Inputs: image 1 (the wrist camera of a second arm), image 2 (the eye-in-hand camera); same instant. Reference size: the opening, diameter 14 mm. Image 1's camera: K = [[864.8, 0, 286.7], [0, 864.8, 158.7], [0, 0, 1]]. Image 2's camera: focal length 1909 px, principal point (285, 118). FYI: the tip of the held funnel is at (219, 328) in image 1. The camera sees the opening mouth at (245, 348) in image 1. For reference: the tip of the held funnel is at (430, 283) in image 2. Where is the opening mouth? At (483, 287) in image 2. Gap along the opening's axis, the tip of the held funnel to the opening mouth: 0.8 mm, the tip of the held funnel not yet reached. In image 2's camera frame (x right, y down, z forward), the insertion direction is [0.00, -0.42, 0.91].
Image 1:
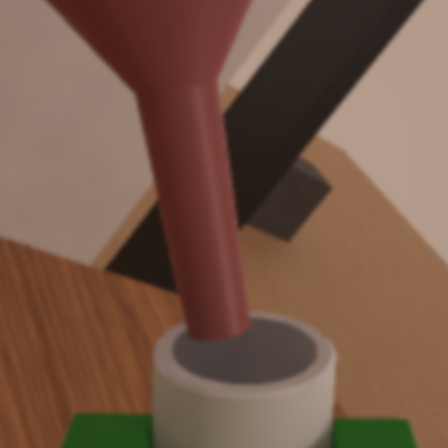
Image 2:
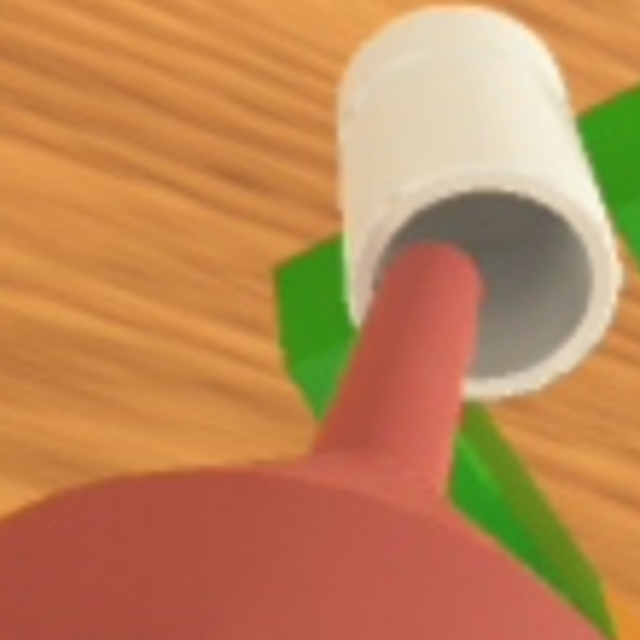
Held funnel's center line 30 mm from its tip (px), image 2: (342, 586)
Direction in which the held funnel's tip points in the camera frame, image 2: [0.21, -0.42, 0.88]
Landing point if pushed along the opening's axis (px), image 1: (219, 336)
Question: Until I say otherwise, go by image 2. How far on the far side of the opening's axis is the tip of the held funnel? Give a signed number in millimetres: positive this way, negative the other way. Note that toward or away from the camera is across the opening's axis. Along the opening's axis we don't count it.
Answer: -1.4
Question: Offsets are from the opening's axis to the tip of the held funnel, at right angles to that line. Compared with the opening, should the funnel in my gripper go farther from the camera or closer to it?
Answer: It should go farther from the camera.
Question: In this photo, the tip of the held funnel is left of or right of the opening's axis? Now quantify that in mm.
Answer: Left, 3.2 mm
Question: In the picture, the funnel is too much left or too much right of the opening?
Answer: Too much left
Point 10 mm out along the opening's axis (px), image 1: (248, 249)
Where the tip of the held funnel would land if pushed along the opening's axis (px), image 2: (429, 276)
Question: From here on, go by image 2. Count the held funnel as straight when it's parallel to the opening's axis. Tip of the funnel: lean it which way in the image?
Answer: Left
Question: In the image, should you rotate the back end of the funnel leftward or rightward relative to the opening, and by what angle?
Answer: Rightward, 12°
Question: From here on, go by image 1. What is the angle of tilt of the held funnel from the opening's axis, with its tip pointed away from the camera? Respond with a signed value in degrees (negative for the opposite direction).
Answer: -6
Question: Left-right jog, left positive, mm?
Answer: -2.5 mm
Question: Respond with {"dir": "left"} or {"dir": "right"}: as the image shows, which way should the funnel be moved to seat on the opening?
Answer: {"dir": "right"}
